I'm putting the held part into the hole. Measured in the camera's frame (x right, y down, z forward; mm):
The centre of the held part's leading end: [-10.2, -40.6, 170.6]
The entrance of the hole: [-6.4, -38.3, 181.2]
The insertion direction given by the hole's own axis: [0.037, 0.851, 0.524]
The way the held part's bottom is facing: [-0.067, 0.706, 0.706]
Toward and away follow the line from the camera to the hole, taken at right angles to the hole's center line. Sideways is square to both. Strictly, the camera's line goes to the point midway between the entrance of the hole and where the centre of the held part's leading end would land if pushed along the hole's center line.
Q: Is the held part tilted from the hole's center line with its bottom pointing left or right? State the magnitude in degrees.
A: left, 5°
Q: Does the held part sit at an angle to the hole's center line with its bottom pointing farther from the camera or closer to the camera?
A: farther
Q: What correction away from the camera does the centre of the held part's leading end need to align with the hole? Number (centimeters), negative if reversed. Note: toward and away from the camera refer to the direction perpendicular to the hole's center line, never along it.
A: 0.76
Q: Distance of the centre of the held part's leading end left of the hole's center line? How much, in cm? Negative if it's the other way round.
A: 0.39
